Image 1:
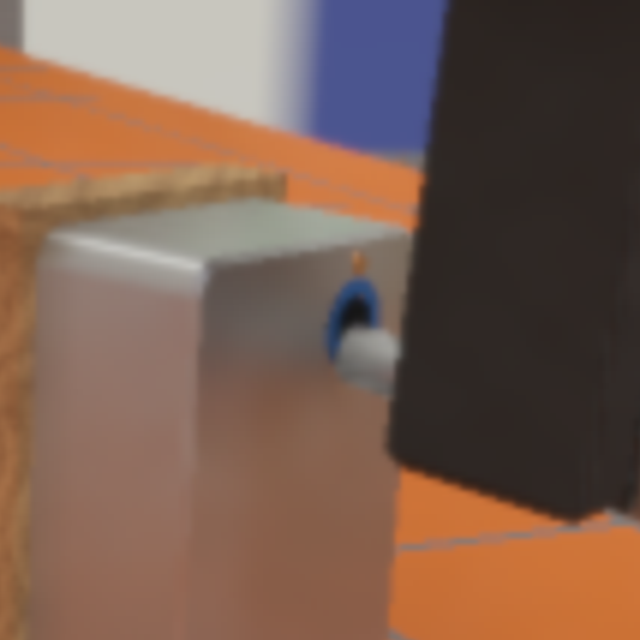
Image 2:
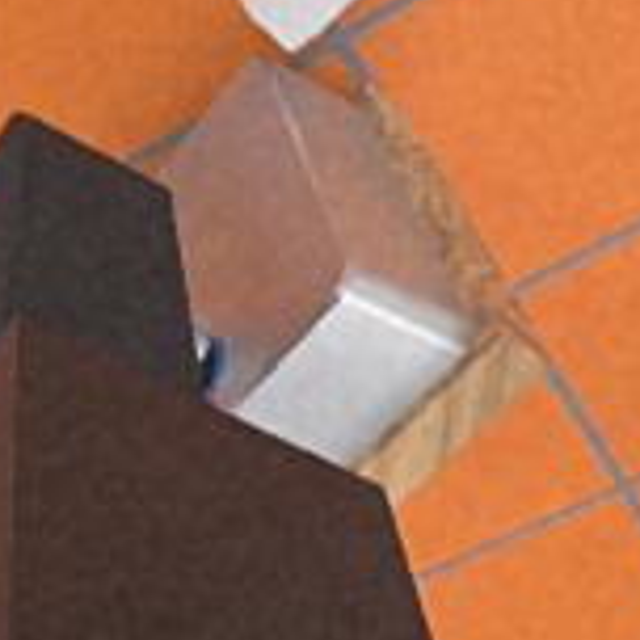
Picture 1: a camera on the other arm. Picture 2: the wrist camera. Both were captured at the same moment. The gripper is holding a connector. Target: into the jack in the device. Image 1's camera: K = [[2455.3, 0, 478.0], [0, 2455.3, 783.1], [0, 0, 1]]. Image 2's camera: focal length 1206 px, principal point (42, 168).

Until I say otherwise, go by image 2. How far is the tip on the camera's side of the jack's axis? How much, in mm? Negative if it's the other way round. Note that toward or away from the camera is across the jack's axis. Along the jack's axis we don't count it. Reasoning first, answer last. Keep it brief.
Image 2: tip at (204, 347), jack at (201, 372)
Image 1: tip at (345, 350), jack at (353, 325)
Let g be the gap along the axis, d the offset away from image 2's camera, and s the offset downward in image 2
s ≈ -2.8 mm
In image 2 it looks 0.7 mm out along the axis: 0.86 g + 0.51 d + 0.01 s = 0.7
In image 1 it looks 2.4 mm across the axis (down is positive): 0.67 d - 0.75 s = 2.4
Solving: g = 0.6 mm, d = 0.4 mm
Final answer: -0.4

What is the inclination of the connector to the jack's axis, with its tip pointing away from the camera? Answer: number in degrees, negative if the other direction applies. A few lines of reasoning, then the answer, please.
If it were straight, the connector would be seen about 60° from end-on
It's seen about 67° from end-on
Its tail end leans 67 - 60 = 7° away from the camera, so its tip points toward the camera
Final answer: -7
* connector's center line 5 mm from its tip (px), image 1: (390, 367)
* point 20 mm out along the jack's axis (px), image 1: (537, 365)
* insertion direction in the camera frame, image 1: [-0.85, -0.26, 0.45]
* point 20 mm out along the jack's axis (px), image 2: (56, 310)
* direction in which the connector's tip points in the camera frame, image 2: [0.87, 0.45, 0.21]
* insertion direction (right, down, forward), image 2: [0.85, 0.40, 0.34]
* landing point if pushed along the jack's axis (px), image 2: (208, 349)
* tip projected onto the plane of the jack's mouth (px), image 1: (340, 349)

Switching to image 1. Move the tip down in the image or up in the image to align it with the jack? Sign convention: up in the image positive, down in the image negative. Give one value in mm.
2.4

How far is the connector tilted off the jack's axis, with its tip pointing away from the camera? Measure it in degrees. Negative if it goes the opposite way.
-4

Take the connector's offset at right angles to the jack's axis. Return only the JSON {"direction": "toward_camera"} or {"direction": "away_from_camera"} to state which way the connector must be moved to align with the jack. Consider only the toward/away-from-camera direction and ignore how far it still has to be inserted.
{"direction": "away_from_camera"}

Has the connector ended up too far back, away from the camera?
No
